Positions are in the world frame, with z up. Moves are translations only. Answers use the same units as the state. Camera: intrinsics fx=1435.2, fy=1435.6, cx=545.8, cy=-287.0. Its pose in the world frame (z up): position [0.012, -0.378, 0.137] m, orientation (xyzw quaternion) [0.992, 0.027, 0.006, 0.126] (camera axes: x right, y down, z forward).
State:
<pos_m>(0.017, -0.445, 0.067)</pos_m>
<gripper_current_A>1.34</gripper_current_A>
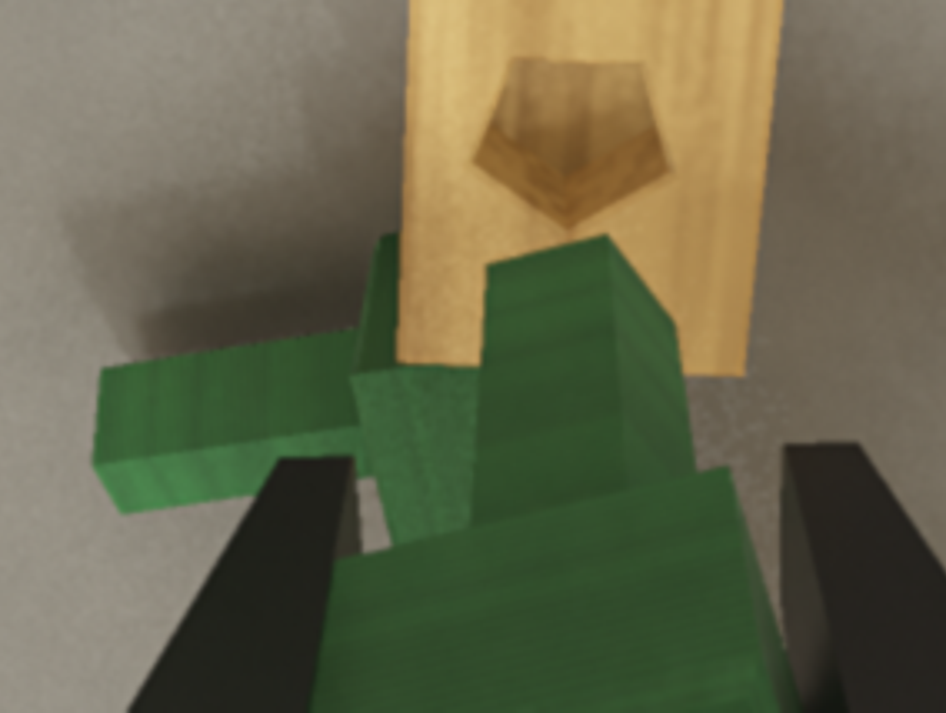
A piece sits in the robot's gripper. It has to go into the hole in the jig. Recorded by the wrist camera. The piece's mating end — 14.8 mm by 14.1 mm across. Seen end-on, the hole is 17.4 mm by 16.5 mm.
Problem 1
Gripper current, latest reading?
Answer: 1.34 A

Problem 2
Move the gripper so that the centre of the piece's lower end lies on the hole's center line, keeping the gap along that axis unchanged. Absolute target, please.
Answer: (0.018, -0.443, 0.067)
